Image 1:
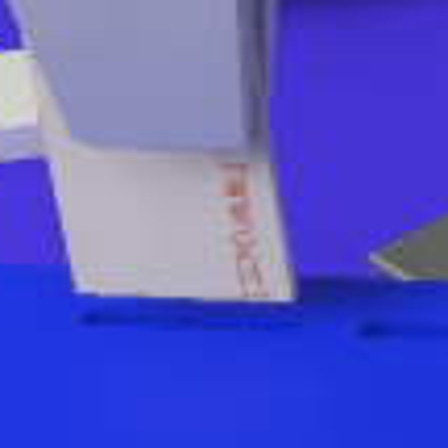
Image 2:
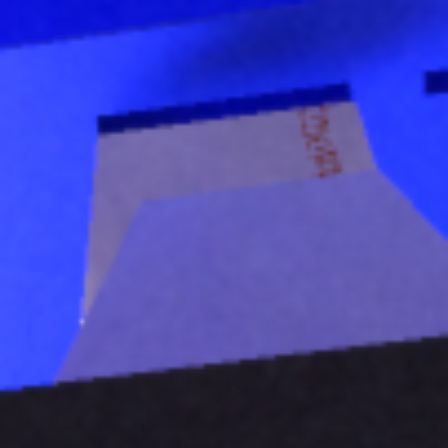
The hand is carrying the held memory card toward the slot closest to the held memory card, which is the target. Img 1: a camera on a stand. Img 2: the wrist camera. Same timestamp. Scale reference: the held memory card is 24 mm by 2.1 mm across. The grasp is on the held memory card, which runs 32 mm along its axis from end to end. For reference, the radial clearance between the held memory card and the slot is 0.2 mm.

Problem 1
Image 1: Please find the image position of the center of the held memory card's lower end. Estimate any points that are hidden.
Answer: (186, 293)
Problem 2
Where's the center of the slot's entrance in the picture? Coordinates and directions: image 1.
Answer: (191, 321)
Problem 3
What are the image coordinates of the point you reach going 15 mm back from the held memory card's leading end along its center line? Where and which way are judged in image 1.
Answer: (163, 173)
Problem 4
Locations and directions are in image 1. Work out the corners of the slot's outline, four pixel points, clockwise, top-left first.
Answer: (87, 310), (303, 319), (297, 333), (80, 324)
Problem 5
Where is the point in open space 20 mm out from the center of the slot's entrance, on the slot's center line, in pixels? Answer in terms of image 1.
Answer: (160, 162)
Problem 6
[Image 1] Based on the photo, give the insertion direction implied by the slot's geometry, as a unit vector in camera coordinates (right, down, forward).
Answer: [0.11, 0.82, 0.56]
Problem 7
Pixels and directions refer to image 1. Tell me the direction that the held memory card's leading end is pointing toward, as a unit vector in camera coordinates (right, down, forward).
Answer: [0.11, 0.82, 0.56]
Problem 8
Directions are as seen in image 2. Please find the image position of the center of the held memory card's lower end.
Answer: (226, 127)
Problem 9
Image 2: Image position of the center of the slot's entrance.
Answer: (223, 111)
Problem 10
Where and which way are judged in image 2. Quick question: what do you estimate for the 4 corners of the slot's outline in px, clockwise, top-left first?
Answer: (95, 116), (350, 81), (353, 105), (99, 139)
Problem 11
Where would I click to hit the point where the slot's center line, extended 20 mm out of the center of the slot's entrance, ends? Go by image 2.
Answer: (235, 212)
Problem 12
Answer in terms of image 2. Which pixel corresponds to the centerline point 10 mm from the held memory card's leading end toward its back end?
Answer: (232, 177)
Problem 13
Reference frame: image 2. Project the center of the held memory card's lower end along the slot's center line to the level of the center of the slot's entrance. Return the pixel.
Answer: (225, 111)
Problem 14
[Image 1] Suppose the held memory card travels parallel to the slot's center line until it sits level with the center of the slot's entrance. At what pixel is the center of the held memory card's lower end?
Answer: (192, 322)
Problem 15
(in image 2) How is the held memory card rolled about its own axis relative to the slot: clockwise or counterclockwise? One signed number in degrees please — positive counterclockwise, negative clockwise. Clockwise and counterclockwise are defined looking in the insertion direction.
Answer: 0.0
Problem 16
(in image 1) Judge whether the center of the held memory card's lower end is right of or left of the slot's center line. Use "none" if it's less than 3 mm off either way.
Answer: none
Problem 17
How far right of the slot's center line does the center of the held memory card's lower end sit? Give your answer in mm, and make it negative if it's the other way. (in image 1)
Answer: 0.1
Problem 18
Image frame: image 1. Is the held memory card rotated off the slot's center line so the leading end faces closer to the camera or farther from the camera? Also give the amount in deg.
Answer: 0.0 deg
